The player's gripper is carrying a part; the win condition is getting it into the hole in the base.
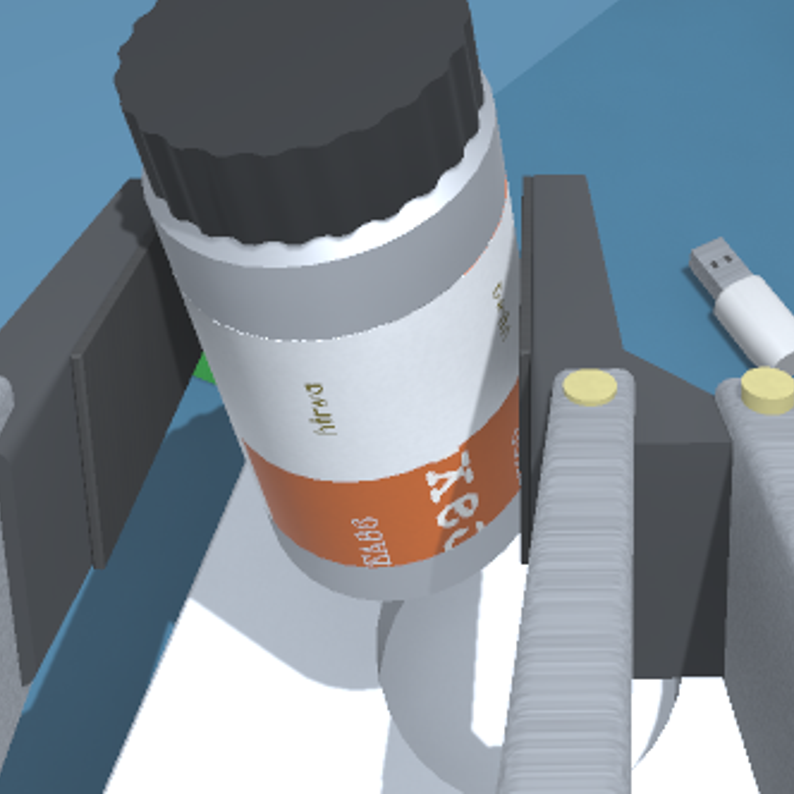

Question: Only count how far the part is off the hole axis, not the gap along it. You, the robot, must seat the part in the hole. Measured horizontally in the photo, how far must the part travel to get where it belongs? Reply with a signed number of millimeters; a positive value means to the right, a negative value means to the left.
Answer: +18.1 mm
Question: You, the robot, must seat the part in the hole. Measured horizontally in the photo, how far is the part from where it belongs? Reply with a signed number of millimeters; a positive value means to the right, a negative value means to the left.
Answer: -18.1 mm
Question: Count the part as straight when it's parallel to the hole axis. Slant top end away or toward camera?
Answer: toward
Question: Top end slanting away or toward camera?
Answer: away
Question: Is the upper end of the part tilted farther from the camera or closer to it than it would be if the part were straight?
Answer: farther
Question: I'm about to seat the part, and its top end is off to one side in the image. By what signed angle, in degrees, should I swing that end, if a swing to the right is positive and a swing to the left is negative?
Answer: 8°
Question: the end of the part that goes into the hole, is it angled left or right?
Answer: right
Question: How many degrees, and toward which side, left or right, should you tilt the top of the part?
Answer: 8 degrees, right
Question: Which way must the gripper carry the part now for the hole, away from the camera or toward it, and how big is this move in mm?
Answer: Toward the camera, 5.8 mm.
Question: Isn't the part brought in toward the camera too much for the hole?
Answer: No
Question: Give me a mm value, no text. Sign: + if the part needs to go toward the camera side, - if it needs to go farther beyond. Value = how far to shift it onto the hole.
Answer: 5.8
